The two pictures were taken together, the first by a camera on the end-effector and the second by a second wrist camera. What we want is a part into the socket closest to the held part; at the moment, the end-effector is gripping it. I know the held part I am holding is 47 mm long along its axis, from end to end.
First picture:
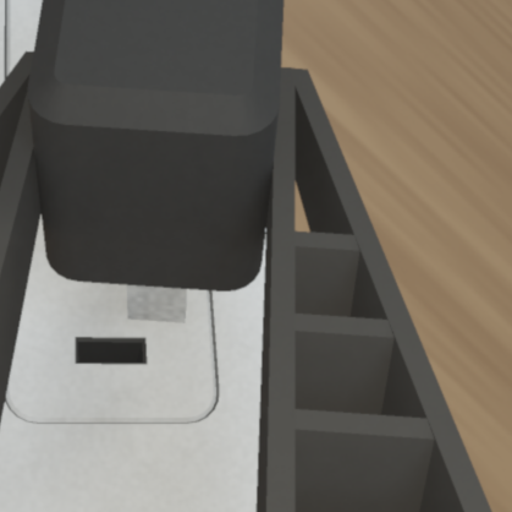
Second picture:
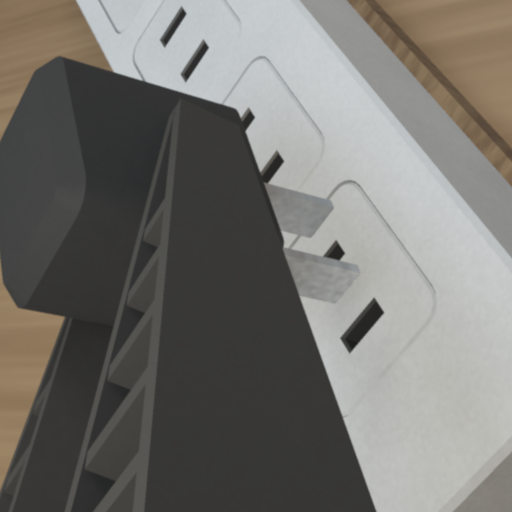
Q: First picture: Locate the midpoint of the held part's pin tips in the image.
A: (161, 267)
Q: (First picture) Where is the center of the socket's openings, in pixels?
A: (109, 299)
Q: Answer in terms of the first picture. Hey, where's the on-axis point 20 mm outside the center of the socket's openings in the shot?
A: (129, 214)
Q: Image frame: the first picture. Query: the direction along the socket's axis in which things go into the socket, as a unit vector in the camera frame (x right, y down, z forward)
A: [-0.15, 0.51, 0.85]
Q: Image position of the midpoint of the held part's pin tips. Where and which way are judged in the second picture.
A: (335, 251)
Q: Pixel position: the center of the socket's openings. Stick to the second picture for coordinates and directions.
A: (342, 295)
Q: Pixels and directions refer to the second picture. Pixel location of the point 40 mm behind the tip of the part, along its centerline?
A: (72, 187)
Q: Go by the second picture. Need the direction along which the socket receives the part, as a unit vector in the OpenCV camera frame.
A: [0.79, 0.25, 0.56]
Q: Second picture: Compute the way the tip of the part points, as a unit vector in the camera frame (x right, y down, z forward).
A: [0.87, 0.20, 0.44]
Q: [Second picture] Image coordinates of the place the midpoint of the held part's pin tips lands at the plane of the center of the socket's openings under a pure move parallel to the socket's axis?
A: (360, 260)
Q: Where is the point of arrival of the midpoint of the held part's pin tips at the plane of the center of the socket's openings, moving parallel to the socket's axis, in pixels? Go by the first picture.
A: (155, 287)
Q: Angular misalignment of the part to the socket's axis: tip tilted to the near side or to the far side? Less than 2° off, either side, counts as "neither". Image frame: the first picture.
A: Near side
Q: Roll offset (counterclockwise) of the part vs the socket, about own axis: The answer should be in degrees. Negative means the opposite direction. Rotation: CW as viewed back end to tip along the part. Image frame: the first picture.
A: -8
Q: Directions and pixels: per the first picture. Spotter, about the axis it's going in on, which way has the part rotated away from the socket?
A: Clockwise
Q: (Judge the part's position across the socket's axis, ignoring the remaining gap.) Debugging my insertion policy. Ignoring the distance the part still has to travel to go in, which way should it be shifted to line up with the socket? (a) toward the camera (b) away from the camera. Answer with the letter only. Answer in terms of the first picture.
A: a
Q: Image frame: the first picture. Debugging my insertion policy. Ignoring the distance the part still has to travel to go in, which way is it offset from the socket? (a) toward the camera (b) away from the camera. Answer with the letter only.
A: b
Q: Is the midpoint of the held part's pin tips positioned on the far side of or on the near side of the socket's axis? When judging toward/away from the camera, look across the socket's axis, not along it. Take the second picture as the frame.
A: Near side
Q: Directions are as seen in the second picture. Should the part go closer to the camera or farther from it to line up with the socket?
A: Farther
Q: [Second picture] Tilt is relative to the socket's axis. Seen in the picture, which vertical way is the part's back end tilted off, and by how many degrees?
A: Down, 4°
